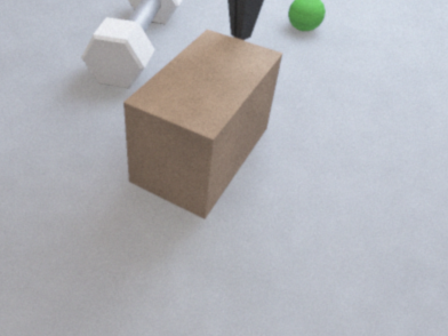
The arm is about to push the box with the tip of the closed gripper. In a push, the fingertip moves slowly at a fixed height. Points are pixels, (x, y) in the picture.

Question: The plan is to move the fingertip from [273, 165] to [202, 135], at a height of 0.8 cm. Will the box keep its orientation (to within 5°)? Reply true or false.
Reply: false
